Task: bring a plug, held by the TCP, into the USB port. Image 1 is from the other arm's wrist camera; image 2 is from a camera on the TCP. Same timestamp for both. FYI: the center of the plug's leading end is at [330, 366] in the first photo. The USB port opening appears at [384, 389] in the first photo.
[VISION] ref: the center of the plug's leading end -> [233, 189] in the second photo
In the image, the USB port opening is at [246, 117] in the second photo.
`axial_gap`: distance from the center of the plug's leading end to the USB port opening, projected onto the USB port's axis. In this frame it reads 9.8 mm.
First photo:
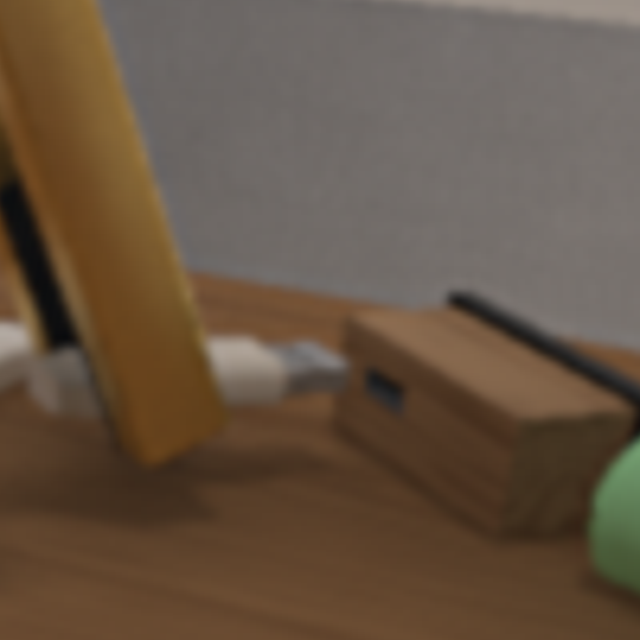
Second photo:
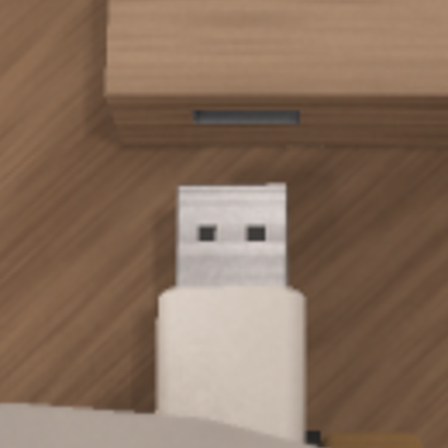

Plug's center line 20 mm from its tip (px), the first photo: [218, 374]
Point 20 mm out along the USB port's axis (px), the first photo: [274, 397]
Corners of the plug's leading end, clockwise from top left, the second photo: [177, 183], [287, 182], [288, 194], [181, 195]
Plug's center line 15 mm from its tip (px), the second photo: [231, 321]
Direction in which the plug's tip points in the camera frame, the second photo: [0.00, -0.99, 0.13]
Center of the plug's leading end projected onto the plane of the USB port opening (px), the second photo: [235, 105]
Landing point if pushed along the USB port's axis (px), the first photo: [384, 363]

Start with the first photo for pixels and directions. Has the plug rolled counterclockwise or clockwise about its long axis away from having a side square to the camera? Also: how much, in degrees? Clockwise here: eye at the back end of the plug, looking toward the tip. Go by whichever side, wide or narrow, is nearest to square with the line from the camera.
Unclear from this view: somewhere between 53° clockwise and 13° clockwise. I'd look again from closer, or from another side.

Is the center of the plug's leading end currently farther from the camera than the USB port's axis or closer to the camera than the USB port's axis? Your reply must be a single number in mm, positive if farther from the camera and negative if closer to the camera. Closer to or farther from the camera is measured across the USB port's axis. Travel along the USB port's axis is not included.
-0.4

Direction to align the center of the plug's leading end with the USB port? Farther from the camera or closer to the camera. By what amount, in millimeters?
0.4 mm farther

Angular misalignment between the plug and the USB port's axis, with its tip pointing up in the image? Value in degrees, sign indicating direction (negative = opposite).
0
